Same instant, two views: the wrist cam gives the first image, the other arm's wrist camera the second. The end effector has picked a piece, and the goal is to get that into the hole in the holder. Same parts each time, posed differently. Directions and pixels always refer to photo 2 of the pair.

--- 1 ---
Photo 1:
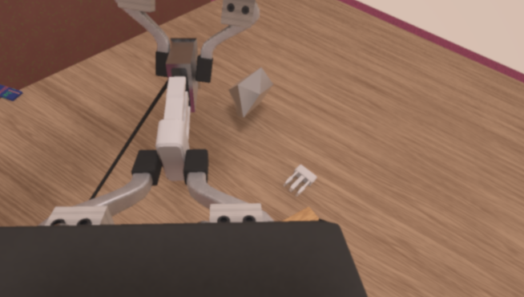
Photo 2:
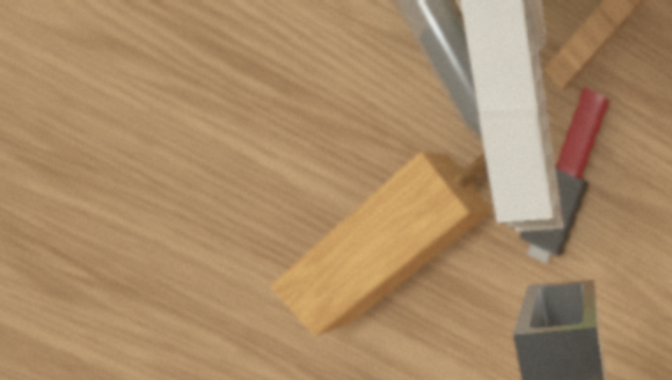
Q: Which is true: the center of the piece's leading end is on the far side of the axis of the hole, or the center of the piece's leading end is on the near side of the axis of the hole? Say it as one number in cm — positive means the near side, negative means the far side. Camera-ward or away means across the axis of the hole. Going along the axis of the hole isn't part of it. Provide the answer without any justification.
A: 0.51

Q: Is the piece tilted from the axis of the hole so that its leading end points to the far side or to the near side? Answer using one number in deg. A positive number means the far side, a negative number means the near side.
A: -13.6
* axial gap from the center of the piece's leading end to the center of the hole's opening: 1.46 cm

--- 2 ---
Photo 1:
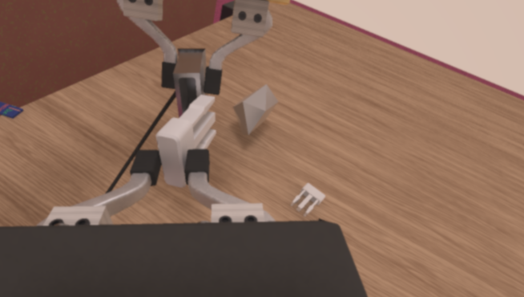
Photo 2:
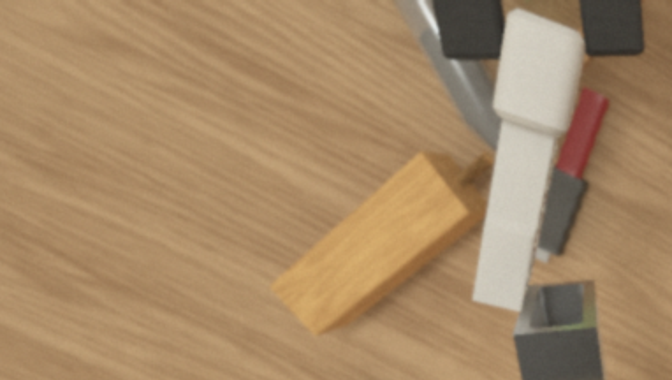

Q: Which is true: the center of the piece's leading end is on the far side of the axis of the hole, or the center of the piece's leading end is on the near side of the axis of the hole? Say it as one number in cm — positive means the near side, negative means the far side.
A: -0.86
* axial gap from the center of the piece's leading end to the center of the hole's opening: 0.16 cm
